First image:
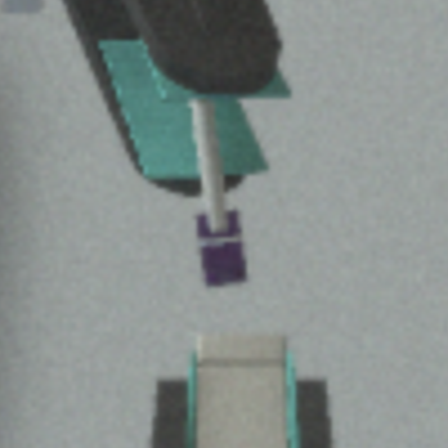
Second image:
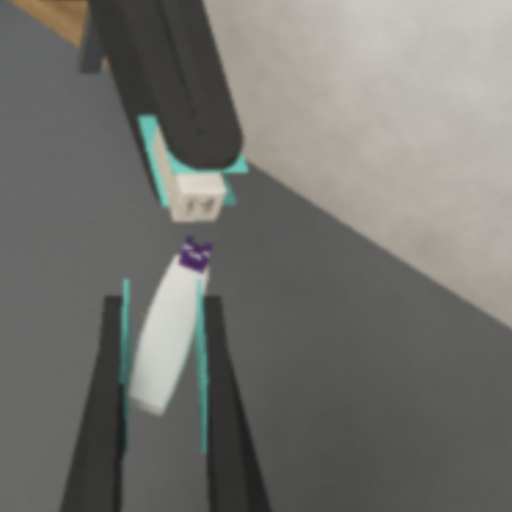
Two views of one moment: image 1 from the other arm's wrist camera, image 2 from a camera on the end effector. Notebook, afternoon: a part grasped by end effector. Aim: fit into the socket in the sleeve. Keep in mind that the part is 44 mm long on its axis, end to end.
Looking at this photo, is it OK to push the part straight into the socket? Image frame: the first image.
Not yet. Swing the part's back end 7 degrees to the right and 28 degrees further from the camera, pivoting on its tip. Roll it 5 degrees anticlockwise, as seen from its back end. Shift the part 0.2 cm to the right and 0.4 cm further from the camera. Then guide it straight in.

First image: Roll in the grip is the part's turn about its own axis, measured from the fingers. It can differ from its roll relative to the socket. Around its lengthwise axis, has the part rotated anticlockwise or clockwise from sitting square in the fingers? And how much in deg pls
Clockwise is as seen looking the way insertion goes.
17 degrees clockwise
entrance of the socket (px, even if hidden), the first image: (241, 365)
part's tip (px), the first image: (225, 275)
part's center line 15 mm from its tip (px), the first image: (212, 176)
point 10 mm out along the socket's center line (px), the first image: (241, 318)
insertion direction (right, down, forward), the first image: [0.00, 0.34, -0.94]
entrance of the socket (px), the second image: (200, 207)
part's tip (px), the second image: (196, 248)
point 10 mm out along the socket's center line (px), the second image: (211, 242)
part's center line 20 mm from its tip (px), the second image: (174, 313)
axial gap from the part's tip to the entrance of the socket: 1.3 cm
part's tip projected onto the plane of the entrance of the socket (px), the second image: (182, 201)
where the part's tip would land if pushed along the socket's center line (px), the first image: (224, 335)
